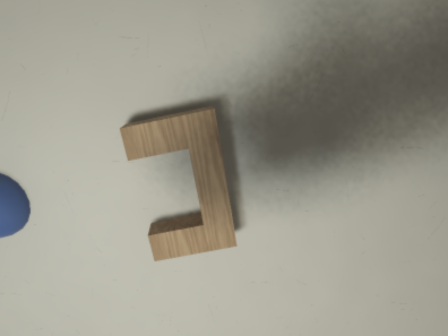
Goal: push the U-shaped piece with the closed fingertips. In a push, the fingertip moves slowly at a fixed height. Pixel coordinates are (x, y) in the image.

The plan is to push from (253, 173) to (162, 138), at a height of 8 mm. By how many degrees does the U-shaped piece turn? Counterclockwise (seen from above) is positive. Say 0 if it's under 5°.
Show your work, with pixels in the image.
In the image, it goes mostly left.
The center of mass is at (190, 184).
The push's line passes above the center of mass.
Pushing left, above the center of mass, turns it counterclockwise.
Answer: 38
